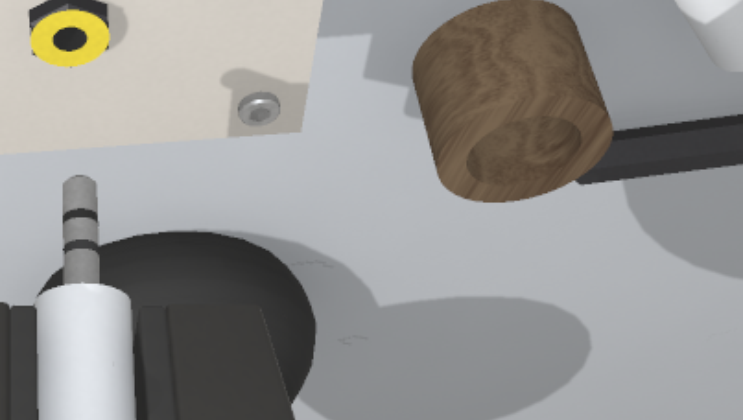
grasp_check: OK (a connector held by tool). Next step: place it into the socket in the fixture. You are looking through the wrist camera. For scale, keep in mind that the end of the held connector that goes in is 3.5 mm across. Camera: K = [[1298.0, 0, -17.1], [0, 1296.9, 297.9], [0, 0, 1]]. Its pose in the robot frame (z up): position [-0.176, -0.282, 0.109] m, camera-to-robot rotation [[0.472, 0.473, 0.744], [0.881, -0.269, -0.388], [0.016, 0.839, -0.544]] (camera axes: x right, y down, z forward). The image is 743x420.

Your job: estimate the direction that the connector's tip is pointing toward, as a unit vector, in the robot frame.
[-0.09, 0.08, -0.99]

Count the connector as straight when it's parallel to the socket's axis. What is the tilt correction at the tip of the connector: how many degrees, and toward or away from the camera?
6.4° away from the camera
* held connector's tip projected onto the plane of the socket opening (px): (70, 56)
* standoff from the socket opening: 0.017 m

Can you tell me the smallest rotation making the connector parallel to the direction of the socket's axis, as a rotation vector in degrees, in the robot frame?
[-5, -5, 0]
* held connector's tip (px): (79, 181)

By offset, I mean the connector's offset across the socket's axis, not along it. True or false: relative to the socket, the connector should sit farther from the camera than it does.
False
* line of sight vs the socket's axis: 45.9°
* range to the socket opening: 14.2 cm
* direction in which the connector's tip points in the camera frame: [0.01, -0.90, 0.44]
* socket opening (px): (69, 39)

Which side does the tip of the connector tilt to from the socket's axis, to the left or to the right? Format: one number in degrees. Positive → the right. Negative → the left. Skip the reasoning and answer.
2.3

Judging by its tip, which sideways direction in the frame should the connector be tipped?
Left
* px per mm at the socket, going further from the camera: 6.6
